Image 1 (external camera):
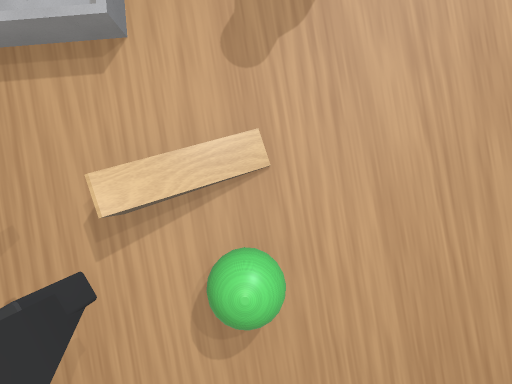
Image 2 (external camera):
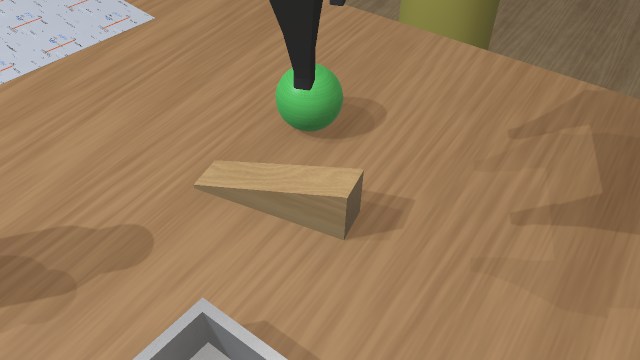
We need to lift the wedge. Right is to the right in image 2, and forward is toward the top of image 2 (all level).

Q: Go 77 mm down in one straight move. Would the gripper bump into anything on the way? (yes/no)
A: no
